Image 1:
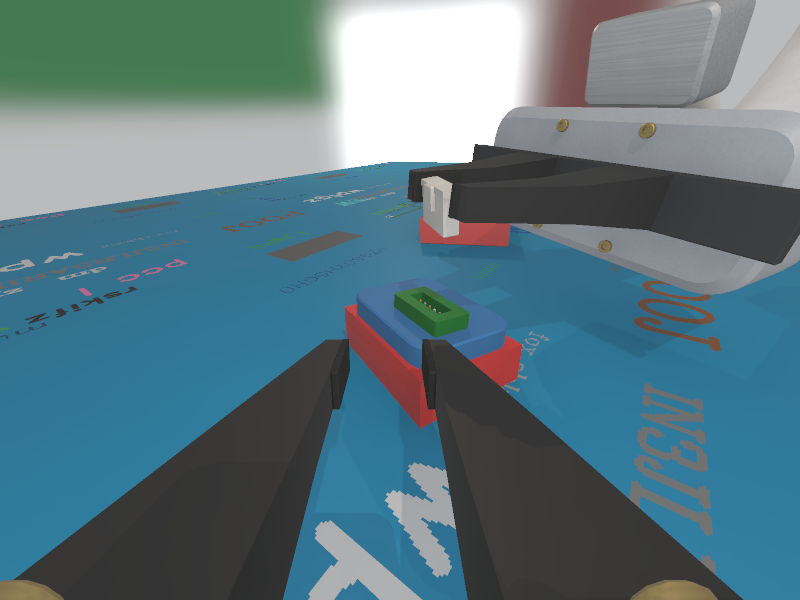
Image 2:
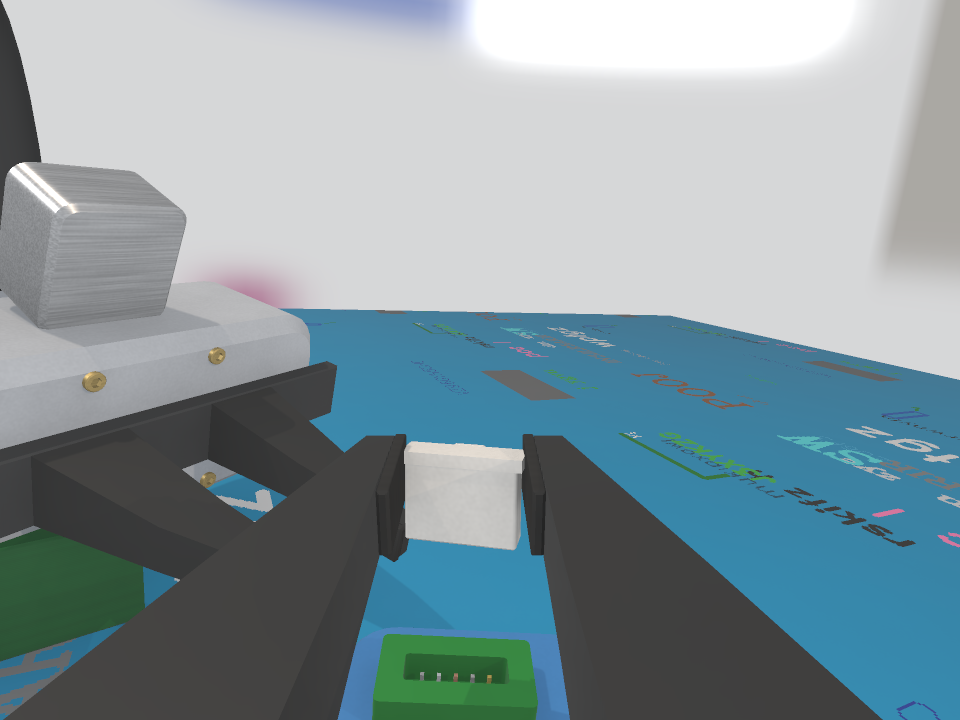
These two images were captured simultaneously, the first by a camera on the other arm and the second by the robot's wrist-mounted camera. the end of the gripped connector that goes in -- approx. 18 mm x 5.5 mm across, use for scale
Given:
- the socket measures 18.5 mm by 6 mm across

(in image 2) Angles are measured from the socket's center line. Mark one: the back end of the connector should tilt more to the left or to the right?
right
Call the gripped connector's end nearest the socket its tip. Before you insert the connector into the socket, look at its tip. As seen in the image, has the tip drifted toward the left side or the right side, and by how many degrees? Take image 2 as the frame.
The right side, 4 degrees
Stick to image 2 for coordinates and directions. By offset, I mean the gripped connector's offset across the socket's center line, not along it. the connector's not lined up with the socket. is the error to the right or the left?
to the left
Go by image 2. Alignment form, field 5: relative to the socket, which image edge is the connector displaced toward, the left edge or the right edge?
Left edge
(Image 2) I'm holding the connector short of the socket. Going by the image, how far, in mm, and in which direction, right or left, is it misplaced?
0.8 mm, left
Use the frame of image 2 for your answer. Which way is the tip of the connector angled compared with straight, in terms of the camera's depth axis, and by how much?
Toward the camera, 9°
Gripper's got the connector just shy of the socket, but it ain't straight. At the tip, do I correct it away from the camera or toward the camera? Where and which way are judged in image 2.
Away
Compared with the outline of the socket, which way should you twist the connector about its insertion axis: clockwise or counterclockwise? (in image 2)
Twist it counterclockwise.
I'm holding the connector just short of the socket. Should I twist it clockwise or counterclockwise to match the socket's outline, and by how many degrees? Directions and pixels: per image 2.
Counterclockwise, 15 degrees.
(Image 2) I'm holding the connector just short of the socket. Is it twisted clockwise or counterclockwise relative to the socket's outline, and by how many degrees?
Clockwise, 15 degrees.
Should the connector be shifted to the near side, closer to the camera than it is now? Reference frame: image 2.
No
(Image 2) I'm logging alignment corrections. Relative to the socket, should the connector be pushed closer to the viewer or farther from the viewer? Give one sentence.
It should be pushed farther from the viewer.
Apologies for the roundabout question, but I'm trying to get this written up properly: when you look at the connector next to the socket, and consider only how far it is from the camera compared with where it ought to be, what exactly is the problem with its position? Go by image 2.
It's too close to the camera
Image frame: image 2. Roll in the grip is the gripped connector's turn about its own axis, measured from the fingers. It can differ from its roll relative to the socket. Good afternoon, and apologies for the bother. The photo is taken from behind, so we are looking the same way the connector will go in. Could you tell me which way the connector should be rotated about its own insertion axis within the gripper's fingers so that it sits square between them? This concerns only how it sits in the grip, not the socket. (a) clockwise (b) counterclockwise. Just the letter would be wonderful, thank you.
b
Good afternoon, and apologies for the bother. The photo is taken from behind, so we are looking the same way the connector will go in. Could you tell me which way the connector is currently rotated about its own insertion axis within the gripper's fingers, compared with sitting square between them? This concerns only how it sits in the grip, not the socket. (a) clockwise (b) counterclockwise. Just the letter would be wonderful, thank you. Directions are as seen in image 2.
a
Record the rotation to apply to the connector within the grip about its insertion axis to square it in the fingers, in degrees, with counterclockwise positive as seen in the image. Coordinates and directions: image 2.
+13°
